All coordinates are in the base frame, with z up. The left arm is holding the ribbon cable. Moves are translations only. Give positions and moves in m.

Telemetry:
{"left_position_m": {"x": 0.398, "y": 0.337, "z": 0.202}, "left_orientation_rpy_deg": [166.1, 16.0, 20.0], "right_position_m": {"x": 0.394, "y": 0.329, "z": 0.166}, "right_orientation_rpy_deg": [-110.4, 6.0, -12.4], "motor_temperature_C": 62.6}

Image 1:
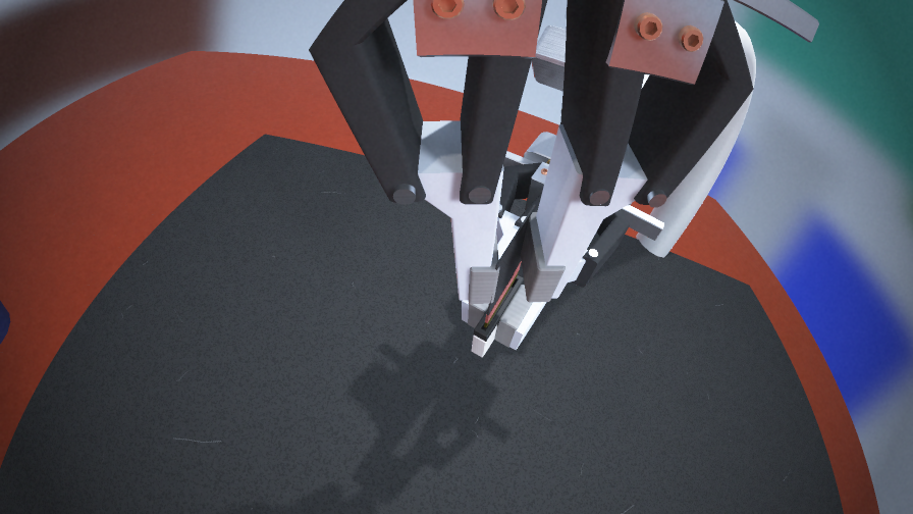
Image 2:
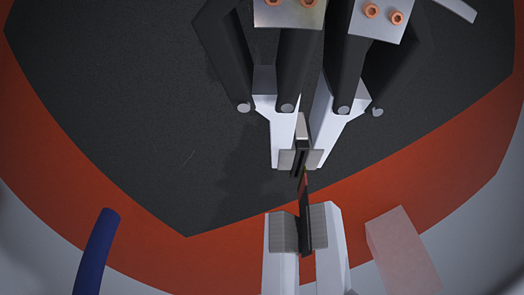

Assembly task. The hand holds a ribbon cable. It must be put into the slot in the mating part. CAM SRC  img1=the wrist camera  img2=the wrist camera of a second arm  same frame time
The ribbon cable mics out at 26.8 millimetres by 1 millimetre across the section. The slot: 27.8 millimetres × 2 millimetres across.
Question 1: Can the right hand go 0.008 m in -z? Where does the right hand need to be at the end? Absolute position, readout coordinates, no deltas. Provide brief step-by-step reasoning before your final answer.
Now at {"x": 0.394, "y": 0.329, "z": 0.166}
Move by {"x": 0.000, "y": 0.000, "z": -0.008}
x: 0.394 + 0.000 = 0.394
y: 0.329 + 0.000 = 0.329
z: 0.166 - 0.008 = 0.158
Final answer: {"x": 0.394, "y": 0.329, "z": 0.158}
